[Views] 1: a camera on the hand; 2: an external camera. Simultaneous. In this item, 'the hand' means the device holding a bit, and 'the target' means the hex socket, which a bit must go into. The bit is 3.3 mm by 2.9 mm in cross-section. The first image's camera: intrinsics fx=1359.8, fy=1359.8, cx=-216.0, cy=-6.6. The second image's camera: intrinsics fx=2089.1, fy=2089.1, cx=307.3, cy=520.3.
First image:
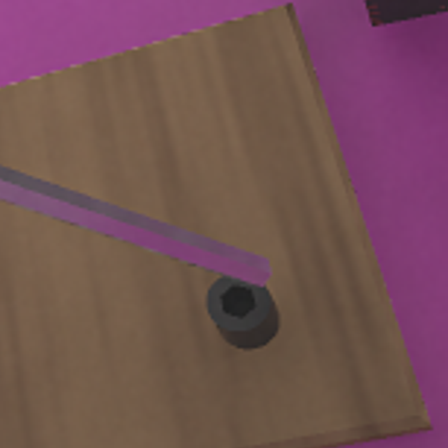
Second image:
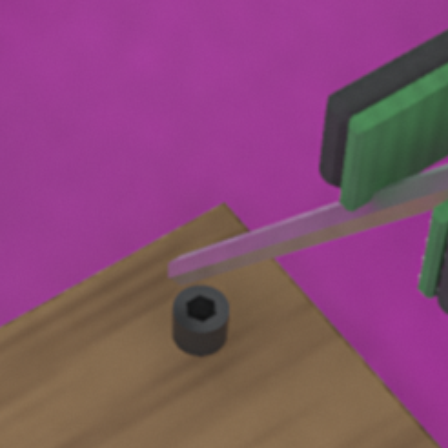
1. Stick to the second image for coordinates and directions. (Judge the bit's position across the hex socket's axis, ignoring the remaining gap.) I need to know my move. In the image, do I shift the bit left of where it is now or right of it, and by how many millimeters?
Right of it, 3 mm

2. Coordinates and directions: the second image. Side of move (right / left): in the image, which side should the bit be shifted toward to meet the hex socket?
Right

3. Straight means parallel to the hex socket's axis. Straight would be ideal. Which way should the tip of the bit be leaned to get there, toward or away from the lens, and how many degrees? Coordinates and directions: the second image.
Toward the lens, 28°

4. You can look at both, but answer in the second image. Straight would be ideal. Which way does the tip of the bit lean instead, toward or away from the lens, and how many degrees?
Away from the lens, 28°

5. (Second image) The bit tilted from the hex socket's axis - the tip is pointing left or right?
Left

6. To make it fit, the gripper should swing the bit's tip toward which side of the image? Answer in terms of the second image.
Right

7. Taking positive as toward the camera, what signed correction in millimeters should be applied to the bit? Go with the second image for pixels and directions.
+2 mm

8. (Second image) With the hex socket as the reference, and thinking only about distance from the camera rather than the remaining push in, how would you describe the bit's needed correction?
Closer to the camera

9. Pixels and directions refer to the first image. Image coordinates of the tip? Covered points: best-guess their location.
(260, 272)

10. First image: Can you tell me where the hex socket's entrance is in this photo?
(238, 301)

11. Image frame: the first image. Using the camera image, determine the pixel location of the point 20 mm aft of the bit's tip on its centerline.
(106, 219)

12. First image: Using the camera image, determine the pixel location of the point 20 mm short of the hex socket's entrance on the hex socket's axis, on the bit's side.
(191, 215)

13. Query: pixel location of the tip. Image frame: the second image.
(180, 270)

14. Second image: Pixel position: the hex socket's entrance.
(201, 308)

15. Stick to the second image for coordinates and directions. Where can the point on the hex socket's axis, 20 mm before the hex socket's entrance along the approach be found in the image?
(207, 199)

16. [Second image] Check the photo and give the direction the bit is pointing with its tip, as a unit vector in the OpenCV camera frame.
[-0.37, -0.01, 0.93]

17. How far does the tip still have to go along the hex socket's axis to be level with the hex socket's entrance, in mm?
4 mm

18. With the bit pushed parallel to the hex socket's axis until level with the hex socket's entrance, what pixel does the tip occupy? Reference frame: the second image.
(179, 291)

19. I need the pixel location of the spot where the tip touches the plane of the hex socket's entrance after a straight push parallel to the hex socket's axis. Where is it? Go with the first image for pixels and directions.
(268, 288)

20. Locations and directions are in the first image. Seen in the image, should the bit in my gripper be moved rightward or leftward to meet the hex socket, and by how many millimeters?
Leftward, 3 mm

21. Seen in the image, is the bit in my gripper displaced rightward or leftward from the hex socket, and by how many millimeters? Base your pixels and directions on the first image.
Rightward, 3 mm
